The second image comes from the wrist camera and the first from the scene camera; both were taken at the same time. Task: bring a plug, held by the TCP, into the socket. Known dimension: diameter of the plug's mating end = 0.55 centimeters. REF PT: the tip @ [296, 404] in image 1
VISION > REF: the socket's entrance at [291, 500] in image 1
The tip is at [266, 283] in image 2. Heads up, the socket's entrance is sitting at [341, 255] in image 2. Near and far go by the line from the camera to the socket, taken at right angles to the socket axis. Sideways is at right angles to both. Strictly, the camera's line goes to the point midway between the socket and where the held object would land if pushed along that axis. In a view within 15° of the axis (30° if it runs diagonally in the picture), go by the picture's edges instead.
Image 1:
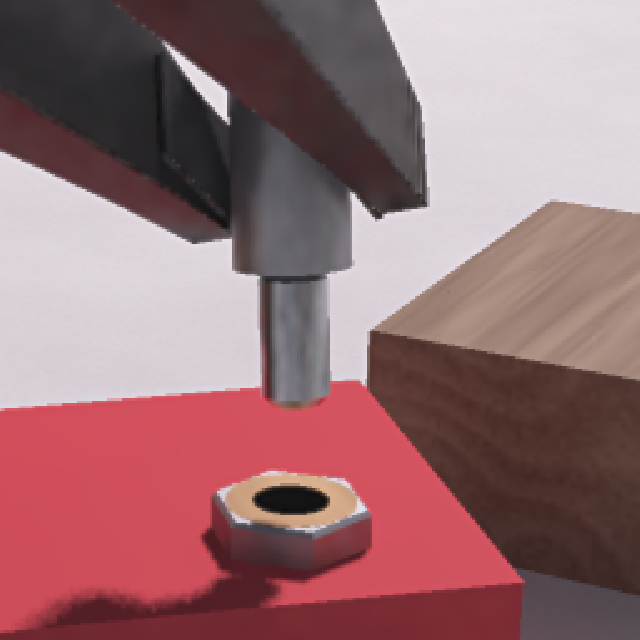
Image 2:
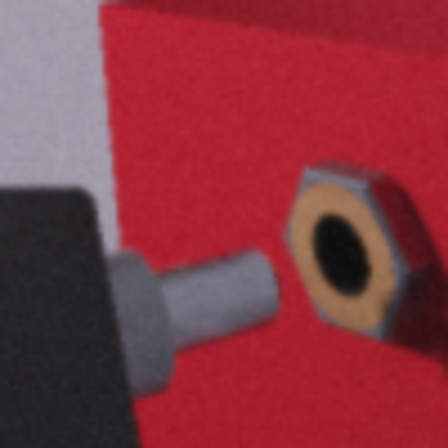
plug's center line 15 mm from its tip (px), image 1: [291, 216]
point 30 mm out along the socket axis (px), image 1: [300, 141]
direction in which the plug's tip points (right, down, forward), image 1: [0.05, 0.98, 0.21]
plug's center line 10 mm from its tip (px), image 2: [152, 316]
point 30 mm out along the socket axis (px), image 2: [41, 383]
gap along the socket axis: 8.3 mm
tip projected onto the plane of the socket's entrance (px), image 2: [340, 252]
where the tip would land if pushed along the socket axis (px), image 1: [293, 500]

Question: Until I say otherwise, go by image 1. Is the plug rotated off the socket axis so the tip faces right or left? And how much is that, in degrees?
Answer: right, 3°

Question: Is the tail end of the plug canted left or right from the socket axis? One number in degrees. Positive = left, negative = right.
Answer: 3

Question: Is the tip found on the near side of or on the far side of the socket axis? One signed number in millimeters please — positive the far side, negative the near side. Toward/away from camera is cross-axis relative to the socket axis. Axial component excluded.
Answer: 0.1

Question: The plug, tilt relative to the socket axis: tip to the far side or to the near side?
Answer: near side

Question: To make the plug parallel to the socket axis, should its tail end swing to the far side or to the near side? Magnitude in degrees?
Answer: near side, 11°

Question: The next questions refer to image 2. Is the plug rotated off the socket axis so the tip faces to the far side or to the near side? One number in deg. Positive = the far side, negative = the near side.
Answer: -10

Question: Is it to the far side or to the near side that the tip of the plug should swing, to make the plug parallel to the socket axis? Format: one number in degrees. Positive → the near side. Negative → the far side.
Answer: -10
